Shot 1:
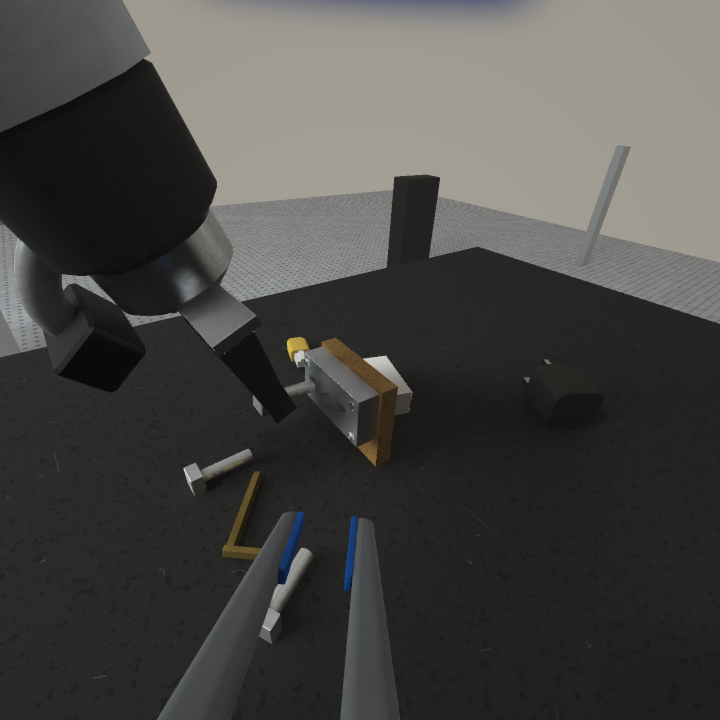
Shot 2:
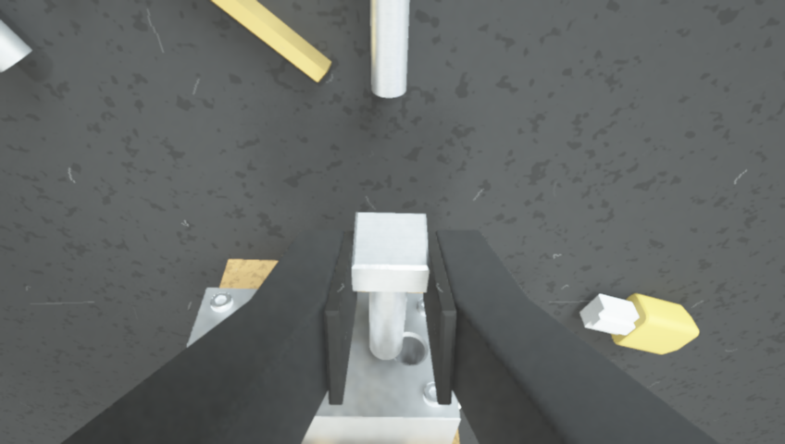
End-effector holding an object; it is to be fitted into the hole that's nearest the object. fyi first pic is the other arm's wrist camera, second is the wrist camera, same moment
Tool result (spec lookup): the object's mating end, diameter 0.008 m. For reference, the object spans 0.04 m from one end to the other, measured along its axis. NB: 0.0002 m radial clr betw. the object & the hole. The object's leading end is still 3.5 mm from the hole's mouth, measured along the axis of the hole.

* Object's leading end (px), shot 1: (312, 385)
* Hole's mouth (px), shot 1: (312, 380)
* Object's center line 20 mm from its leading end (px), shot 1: (285, 393)
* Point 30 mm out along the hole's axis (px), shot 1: (272, 394)
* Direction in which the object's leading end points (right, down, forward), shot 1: [0.79, -0.24, 0.57]
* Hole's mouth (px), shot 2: (409, 348)
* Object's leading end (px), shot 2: (386, 344)
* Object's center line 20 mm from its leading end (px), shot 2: (388, 299)
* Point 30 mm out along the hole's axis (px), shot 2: (421, 270)
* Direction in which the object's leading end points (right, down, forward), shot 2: [-0.03, 0.68, 0.73]
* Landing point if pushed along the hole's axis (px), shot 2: (385, 352)
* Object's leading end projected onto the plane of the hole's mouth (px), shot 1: (316, 383)

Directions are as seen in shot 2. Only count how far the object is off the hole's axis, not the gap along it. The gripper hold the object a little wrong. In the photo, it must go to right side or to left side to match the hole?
Right side

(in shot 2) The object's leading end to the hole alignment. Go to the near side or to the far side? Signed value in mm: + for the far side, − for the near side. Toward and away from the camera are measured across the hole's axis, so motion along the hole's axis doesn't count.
2.1

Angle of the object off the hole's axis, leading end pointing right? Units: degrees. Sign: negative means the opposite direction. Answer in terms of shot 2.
1

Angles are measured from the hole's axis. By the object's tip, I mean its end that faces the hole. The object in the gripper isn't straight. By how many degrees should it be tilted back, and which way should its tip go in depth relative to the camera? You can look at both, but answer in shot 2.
4°, tip toward the camera

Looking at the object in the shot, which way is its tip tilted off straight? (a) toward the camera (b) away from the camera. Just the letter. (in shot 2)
b

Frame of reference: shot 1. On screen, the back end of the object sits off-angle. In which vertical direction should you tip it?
Down

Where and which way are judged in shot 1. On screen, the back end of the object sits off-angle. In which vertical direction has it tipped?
Up
